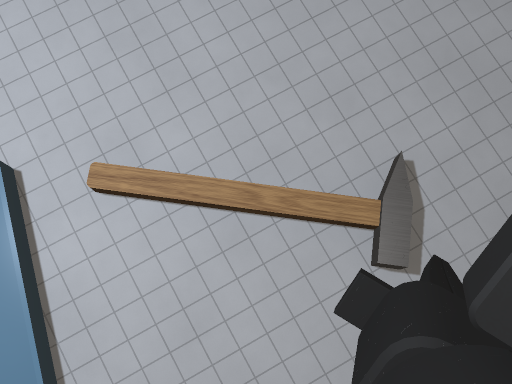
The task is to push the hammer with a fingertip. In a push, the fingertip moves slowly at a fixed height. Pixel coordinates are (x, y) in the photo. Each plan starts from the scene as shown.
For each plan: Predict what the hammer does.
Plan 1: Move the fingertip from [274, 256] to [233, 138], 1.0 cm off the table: It slides, and turns clockwise by about 25° (seen from above).
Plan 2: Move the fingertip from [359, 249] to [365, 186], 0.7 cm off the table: It slides, and turns clockwise by about 25° (seen from above).
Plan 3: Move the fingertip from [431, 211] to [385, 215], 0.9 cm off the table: It slides along with almost no turn.
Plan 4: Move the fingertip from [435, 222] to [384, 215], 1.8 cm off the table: It slides along with almost no turn.
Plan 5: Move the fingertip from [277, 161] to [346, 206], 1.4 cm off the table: It slides, and turns counterclockwise by about 15° (seen from above).
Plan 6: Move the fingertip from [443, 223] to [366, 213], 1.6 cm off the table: It slides along with almost no turn.
